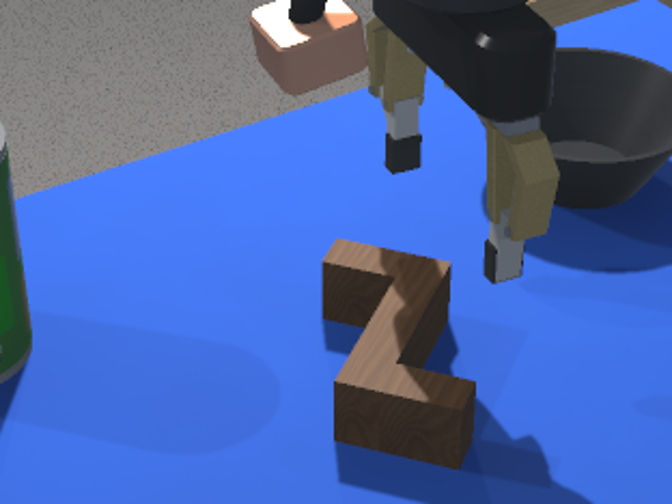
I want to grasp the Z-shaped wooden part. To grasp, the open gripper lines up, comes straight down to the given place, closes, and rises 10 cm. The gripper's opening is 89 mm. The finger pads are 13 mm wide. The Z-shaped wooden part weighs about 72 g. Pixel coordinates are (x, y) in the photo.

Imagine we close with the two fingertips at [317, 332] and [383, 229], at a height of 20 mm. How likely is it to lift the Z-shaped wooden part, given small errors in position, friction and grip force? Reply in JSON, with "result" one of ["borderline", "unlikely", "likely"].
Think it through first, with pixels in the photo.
Way in: clear.
The fingers overlap it by 14 mm from their tips.
Width at the pads: 20 mm
Once gripped, the pads press on it head-on.
Weight: about 72 g
Center of mass: [394, 348], 55 mm horizontally from the middle of where it's gripped
The pads can hold that.
Answer: {"result": "likely"}
